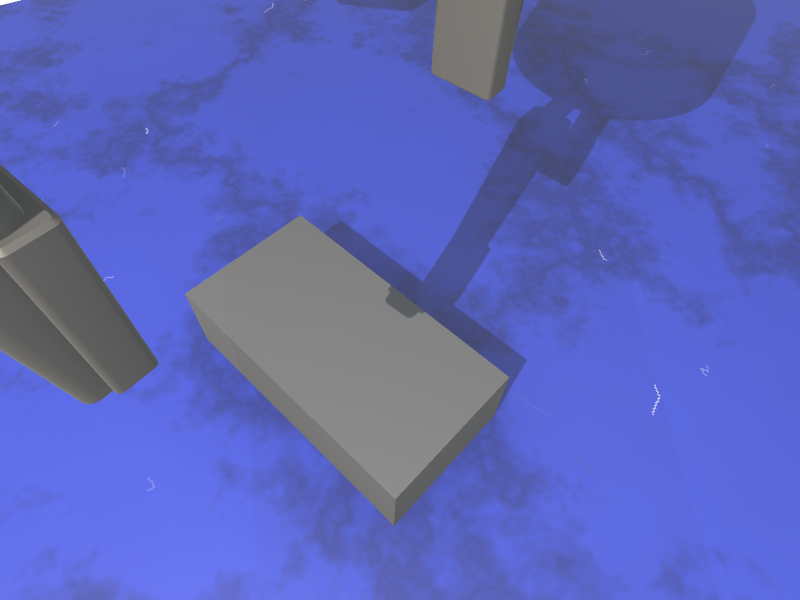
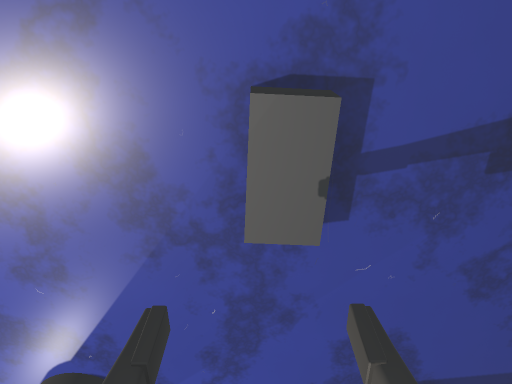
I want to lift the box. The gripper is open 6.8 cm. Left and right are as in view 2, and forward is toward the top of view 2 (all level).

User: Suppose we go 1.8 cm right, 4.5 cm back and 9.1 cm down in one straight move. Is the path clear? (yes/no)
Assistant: yes
